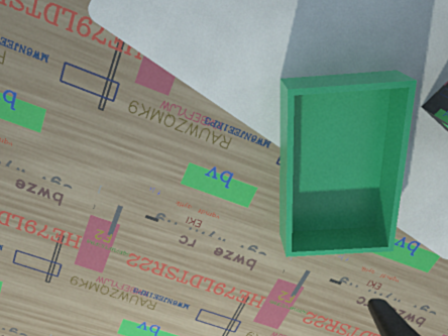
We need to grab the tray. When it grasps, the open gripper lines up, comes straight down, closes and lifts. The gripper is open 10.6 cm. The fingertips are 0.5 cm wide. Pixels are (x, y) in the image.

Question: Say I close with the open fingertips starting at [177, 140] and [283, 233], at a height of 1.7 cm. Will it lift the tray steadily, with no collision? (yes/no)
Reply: no
